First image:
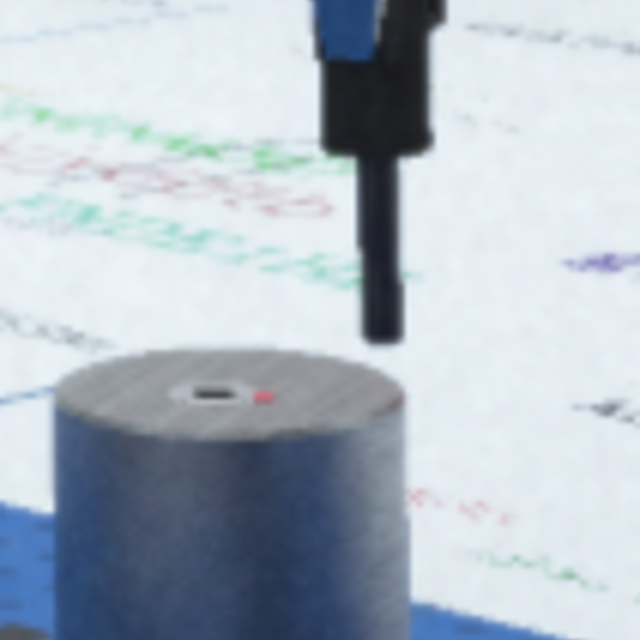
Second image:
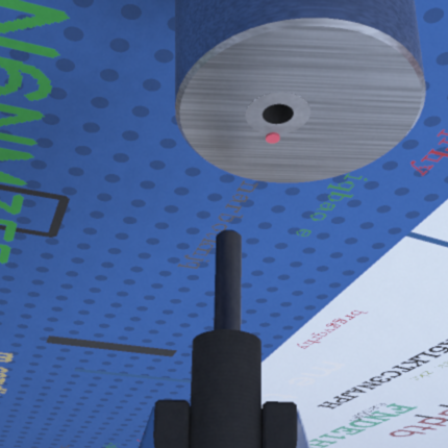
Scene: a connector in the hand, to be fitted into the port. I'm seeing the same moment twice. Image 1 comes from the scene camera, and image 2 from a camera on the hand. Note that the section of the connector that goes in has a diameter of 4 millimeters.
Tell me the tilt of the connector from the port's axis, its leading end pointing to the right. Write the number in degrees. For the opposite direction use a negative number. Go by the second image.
2
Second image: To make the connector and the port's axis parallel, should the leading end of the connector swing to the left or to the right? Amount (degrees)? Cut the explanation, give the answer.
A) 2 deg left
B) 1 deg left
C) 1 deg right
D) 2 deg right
A
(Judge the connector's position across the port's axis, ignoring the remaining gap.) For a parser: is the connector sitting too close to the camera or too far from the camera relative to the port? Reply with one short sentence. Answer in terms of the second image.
It is too far from the camera.
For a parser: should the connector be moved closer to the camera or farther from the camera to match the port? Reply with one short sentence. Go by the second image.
It should be moved closer to the camera.
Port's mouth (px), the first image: [214, 394]
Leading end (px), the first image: [382, 344]
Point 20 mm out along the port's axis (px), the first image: [210, 182]
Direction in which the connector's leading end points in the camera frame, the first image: [0.03, 1.00, 0.06]
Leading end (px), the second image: [228, 234]
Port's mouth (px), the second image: [277, 113]
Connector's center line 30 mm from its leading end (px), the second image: [225, 422]
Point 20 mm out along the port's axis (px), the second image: [285, 244]
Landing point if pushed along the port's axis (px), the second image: [227, 190]
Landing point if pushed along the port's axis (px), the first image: [383, 428]
